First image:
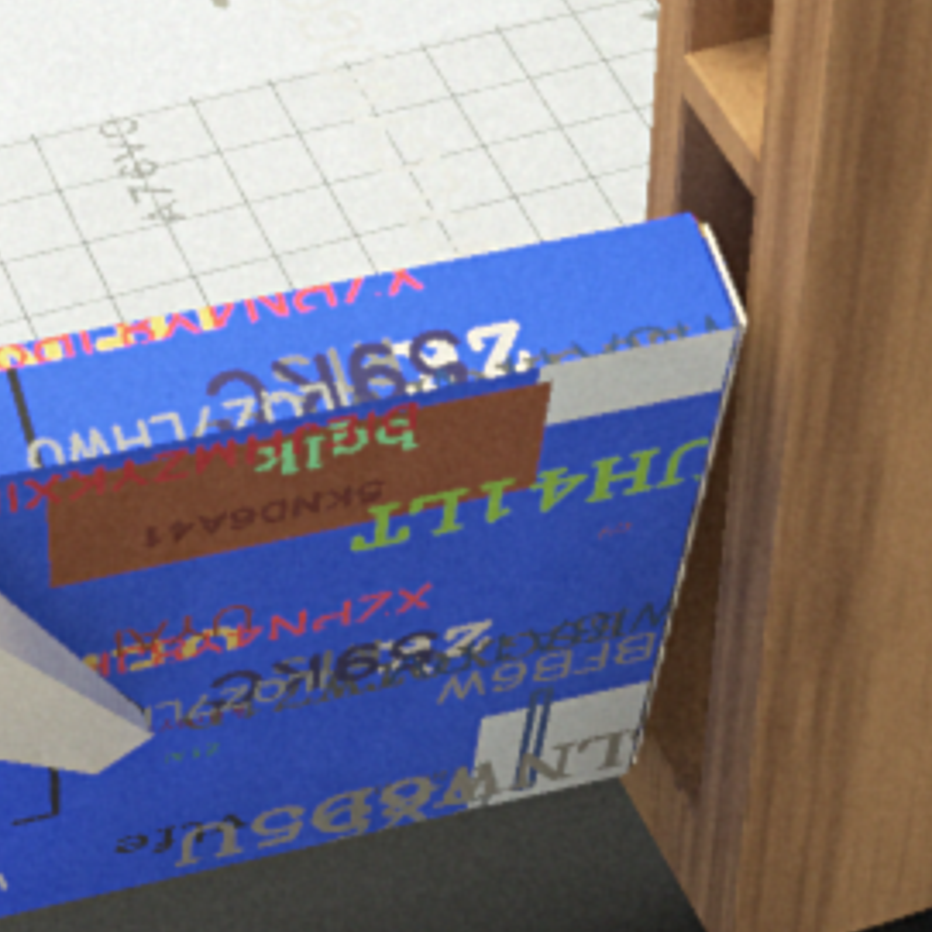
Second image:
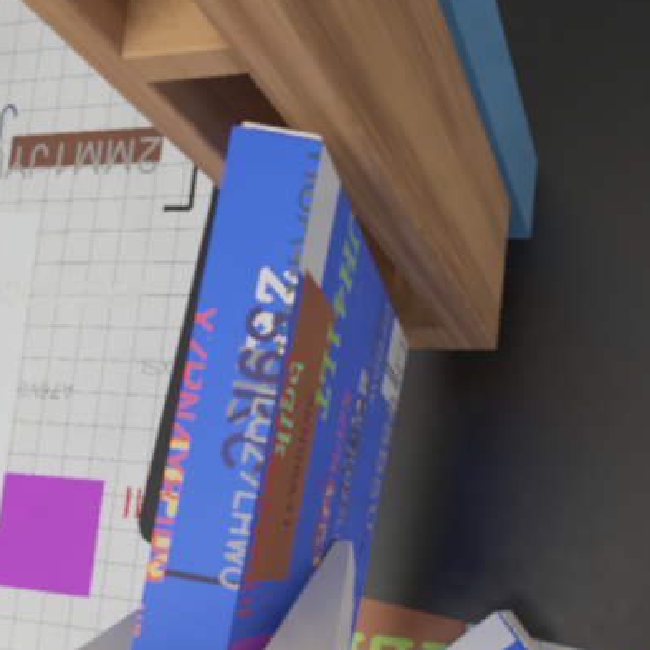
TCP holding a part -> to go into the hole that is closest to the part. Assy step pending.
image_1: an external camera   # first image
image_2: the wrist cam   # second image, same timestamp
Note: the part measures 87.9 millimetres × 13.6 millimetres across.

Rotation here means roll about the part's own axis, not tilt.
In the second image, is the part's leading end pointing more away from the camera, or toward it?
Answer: Away

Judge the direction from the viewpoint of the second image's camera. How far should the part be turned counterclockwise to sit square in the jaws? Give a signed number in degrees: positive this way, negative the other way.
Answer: 0

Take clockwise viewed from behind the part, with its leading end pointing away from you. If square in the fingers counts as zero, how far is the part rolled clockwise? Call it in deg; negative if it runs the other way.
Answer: 0

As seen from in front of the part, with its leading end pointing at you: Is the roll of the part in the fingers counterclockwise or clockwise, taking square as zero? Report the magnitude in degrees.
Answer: 0°
